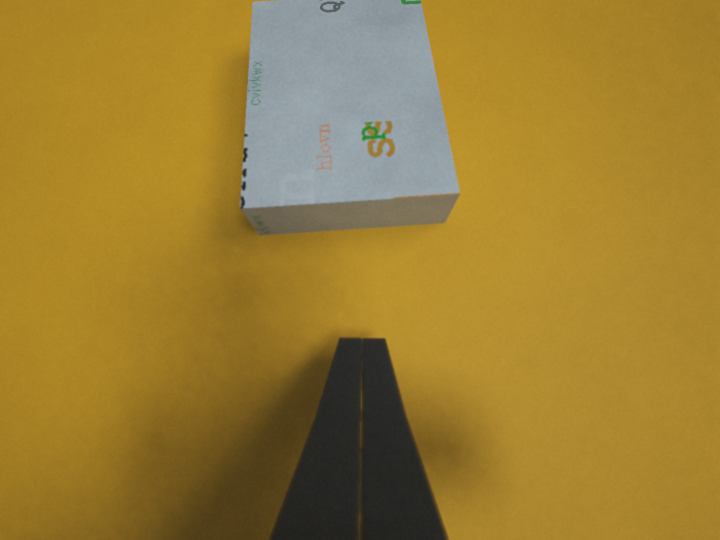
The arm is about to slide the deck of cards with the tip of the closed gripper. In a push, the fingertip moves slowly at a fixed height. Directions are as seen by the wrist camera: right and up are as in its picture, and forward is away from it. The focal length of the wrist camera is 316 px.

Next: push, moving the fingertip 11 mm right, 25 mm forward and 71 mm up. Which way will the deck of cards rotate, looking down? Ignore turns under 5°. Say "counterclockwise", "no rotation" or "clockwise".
counterclockwise

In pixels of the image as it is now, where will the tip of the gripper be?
(391, 142)

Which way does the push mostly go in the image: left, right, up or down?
up

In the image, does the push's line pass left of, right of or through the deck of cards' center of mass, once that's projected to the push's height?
Right of it

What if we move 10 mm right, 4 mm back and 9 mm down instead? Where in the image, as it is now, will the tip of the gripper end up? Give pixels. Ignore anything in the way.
(396, 385)

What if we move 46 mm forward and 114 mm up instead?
(361, 65)
